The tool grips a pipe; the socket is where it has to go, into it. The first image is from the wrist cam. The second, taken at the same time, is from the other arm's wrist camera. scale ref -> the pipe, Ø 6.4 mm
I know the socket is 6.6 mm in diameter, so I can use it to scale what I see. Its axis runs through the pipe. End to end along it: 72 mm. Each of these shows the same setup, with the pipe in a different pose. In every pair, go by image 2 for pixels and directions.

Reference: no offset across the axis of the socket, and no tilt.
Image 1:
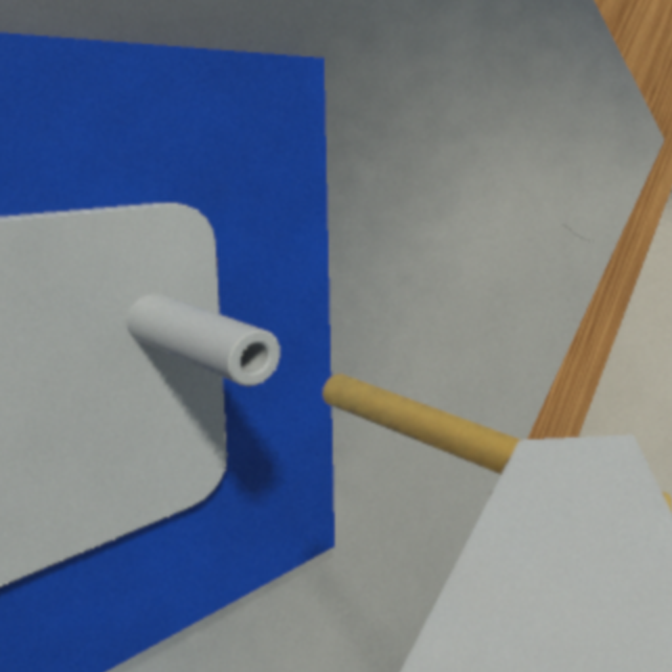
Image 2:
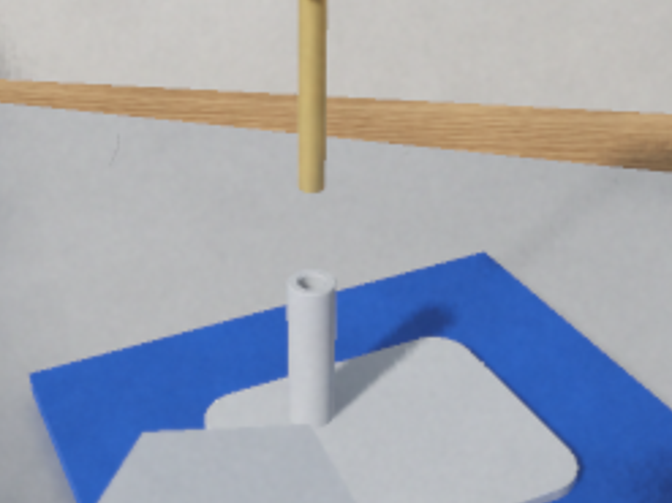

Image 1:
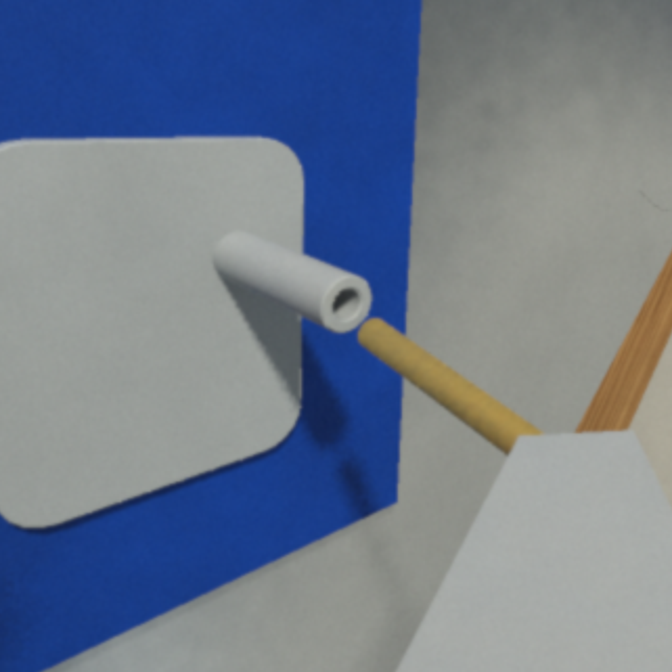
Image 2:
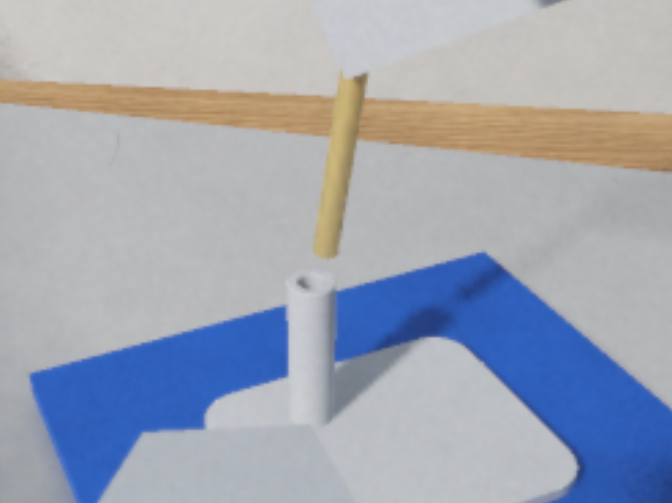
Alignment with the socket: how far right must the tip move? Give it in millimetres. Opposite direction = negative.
-3.3
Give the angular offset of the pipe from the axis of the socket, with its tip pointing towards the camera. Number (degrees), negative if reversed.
-2
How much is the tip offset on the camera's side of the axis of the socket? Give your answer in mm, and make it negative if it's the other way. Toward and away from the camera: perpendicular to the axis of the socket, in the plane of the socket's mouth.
-2.4
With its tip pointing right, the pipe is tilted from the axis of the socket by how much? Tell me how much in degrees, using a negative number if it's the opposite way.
-7
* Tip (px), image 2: (325, 251)

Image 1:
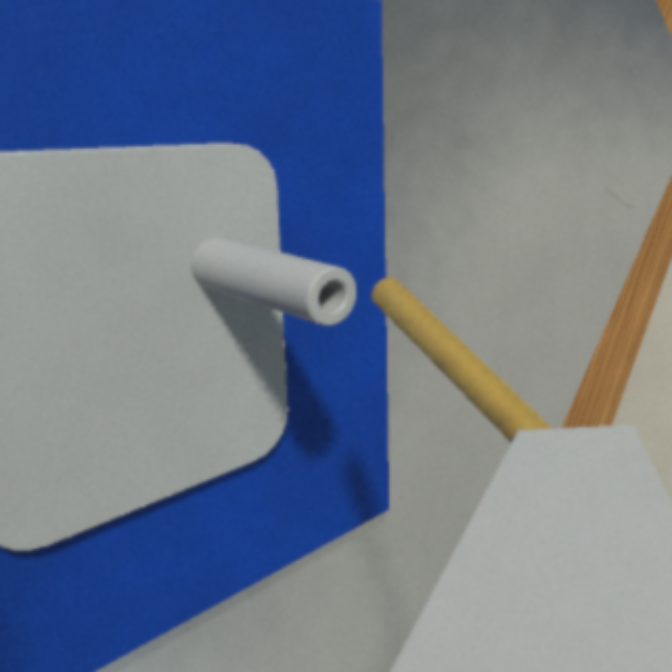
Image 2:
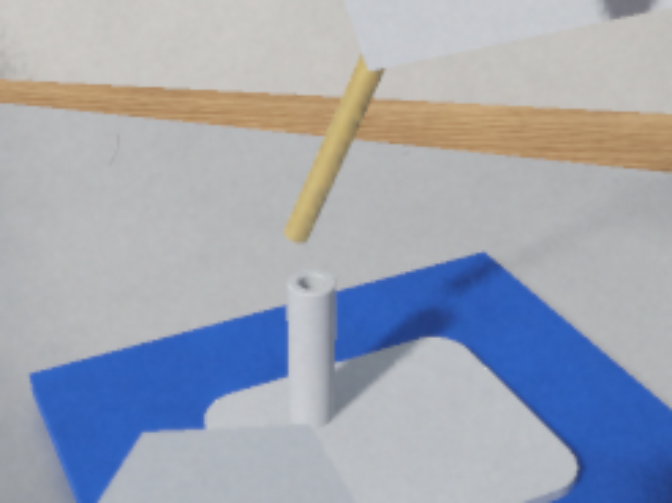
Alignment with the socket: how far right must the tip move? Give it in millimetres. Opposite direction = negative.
3.9
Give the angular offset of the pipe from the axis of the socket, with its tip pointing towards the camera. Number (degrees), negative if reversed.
-2
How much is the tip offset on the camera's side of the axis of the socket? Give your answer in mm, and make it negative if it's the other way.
-1.6
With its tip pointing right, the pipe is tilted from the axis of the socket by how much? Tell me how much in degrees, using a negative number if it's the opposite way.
-21
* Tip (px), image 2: (295, 235)

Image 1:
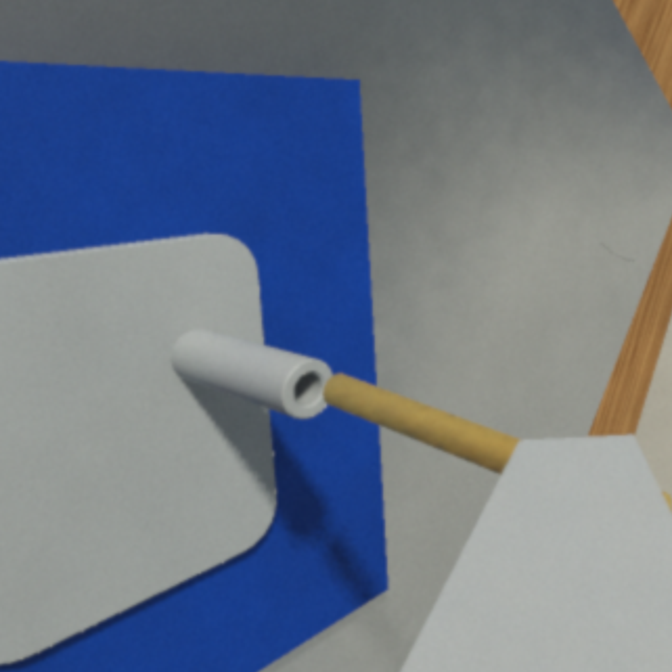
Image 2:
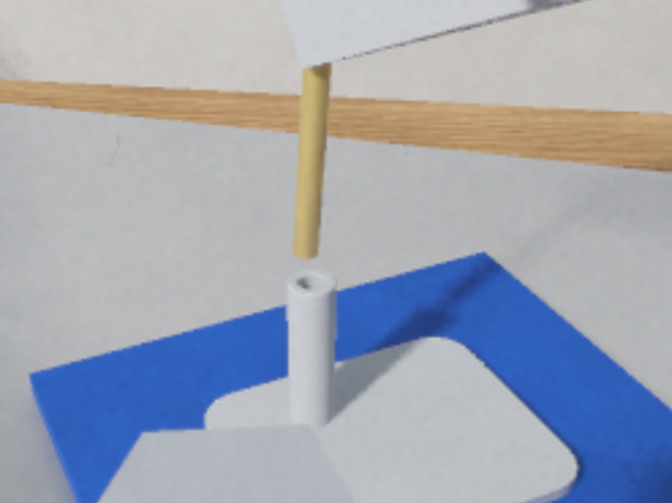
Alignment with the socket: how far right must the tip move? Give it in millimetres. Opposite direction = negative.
1.6
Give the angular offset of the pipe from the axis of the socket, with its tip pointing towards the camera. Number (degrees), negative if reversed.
2
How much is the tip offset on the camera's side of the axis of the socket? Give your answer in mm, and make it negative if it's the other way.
0.9
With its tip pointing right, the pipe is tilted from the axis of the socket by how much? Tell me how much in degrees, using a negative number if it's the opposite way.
-3
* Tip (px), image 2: (305, 252)

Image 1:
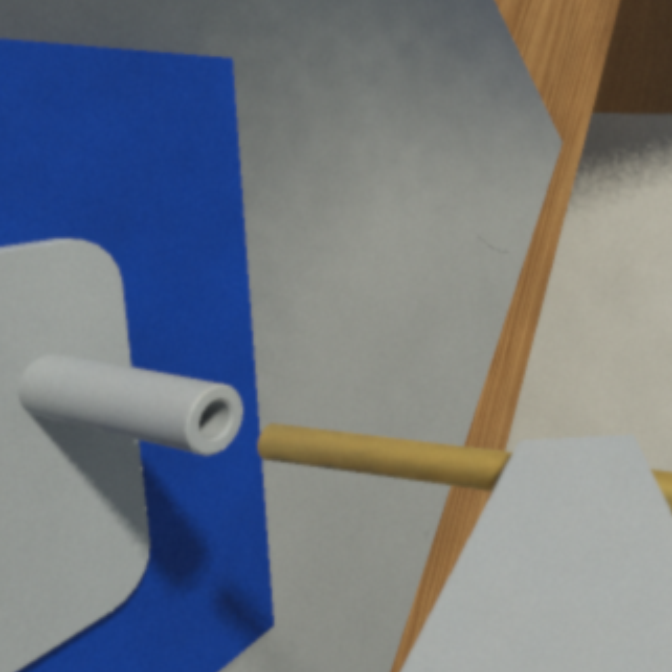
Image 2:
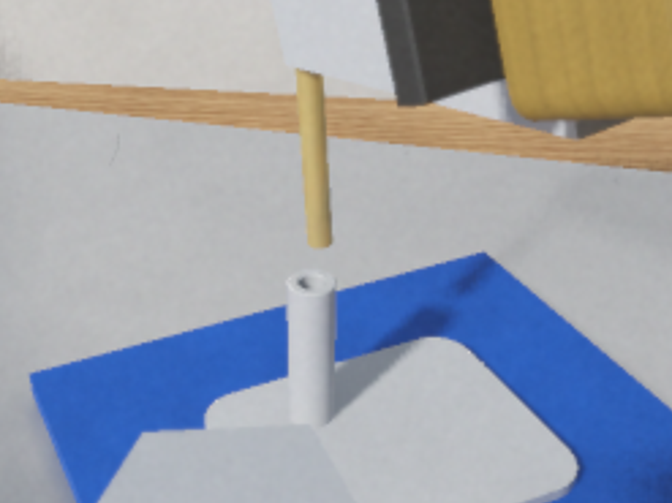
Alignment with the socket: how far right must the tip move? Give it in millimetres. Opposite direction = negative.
-2.1
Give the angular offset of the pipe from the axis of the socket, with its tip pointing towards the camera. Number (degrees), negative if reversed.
4
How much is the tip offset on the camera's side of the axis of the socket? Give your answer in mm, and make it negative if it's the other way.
-5.0
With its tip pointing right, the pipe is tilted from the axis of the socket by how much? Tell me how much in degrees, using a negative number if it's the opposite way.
4
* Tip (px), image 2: (320, 242)
